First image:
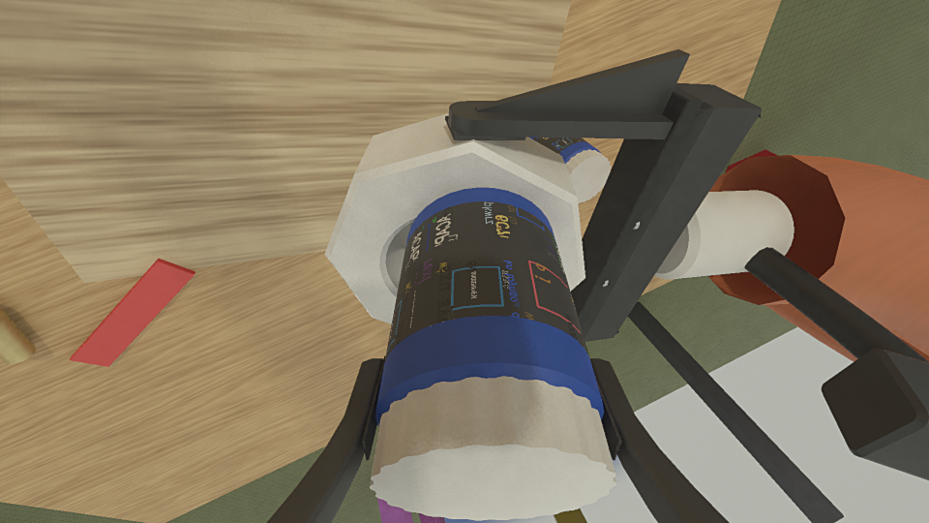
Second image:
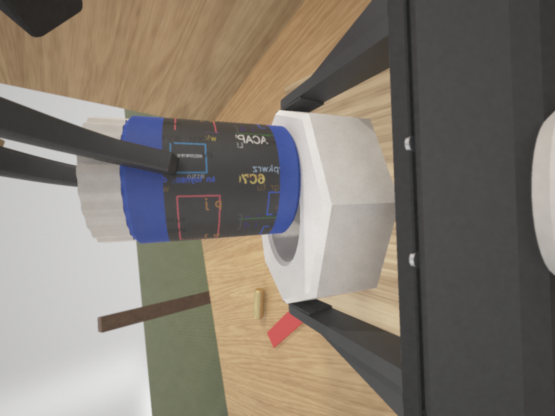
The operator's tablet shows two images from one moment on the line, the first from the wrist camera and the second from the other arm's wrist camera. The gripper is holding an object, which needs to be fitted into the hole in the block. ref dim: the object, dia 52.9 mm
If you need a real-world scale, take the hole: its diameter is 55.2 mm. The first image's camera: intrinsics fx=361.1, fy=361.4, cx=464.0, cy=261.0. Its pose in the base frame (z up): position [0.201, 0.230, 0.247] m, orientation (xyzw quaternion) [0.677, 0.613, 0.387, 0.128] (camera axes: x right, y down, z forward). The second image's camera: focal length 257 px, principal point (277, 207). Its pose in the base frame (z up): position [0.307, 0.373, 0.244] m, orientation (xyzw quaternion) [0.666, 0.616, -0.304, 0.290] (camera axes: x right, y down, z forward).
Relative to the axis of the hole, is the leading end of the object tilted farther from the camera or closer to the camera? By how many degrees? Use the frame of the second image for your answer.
1° farther
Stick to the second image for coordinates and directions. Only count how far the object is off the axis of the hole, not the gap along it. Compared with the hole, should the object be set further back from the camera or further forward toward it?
Further back
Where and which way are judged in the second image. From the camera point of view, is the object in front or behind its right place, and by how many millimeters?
In front, 7.2 mm
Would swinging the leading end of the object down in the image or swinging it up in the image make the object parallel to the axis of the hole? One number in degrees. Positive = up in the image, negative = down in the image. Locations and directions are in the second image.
0
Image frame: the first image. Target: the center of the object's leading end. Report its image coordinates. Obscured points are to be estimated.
(480, 247)
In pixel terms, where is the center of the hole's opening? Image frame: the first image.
(455, 272)
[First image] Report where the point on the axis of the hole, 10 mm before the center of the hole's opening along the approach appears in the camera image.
(453, 291)
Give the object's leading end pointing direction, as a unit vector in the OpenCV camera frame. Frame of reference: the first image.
[0.00, -0.68, 0.73]
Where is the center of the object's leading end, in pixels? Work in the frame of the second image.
(281, 180)
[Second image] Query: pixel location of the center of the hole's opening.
(278, 210)
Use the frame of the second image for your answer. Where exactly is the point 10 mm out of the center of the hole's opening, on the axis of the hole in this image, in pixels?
(260, 211)
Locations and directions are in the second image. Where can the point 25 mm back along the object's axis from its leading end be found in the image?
(231, 180)
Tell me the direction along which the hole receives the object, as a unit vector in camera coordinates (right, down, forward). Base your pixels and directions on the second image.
[0.95, -0.04, 0.30]
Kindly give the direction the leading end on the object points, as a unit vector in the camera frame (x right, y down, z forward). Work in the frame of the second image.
[0.95, -0.04, 0.32]
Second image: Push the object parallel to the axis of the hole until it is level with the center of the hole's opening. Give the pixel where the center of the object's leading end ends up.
(282, 180)
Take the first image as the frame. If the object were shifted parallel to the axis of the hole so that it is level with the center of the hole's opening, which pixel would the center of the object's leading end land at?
(480, 246)
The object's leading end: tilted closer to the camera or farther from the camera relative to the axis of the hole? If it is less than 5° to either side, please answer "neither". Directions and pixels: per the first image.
neither
